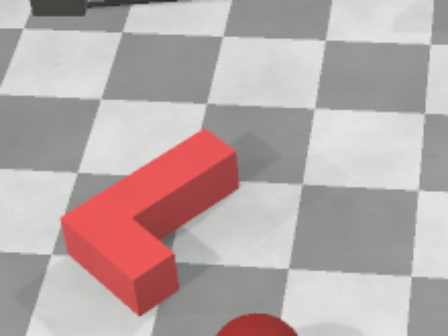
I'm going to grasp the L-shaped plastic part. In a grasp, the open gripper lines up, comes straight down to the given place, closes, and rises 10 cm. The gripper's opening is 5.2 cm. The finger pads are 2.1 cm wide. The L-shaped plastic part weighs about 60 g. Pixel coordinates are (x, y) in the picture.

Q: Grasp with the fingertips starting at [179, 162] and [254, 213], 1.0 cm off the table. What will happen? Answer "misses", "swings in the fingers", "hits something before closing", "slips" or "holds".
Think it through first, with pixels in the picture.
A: Way in: clear.
The fingers overlap it by 1.5 cm from their tips.
Width at the pads: 2.7 cm
Once gripped, the pads press on it head-on.
Weight: about 60 g
Center of mass: [148, 218], 3.8 cm horizontally from the middle of where it's gripped
The pads can hold that.
Answer: holds
